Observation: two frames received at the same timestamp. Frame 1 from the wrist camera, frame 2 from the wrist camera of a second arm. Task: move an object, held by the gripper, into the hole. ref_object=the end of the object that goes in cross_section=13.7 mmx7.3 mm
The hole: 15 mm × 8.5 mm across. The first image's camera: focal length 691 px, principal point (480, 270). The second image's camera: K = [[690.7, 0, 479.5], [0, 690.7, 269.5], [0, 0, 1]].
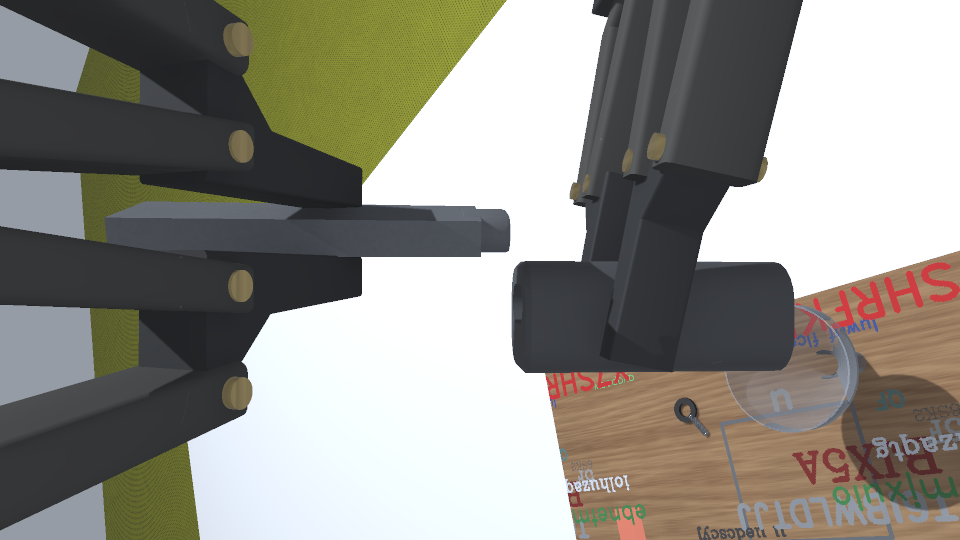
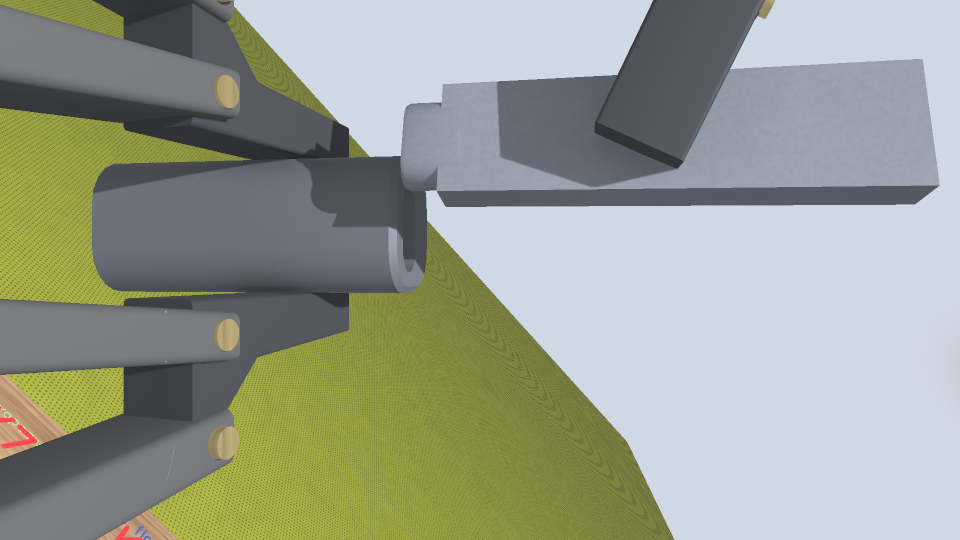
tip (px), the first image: (506, 230)
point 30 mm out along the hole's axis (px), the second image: (582, 227)
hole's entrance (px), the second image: (409, 229)
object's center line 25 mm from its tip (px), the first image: (378, 229)
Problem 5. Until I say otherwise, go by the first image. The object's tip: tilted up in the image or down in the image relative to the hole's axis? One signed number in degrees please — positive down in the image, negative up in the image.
0
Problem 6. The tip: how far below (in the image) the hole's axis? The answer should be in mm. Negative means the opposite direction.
-15.0
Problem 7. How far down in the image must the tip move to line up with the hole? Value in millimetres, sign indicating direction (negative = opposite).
15.0
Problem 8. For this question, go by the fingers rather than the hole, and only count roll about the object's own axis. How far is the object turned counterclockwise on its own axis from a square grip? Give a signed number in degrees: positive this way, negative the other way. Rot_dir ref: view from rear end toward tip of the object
-15
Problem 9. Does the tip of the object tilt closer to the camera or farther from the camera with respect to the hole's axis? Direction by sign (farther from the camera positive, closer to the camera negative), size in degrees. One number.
0
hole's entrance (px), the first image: (517, 303)
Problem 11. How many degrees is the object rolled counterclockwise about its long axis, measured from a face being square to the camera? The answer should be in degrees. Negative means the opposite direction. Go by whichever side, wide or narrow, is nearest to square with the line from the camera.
-11
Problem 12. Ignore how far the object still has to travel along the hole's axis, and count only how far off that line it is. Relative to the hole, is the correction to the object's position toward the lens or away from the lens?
Away from the lens
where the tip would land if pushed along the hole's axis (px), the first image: (525, 230)
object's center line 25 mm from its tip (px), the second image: (573, 142)
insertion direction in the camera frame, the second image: [-0.99, 0.00, 0.16]
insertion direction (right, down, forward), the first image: [1.00, 0.00, 0.08]
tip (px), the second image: (408, 147)
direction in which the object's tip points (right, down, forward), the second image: [-0.99, 0.00, 0.16]
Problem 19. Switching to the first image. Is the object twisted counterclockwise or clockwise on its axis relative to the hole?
clockwise
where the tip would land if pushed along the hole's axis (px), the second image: (384, 147)
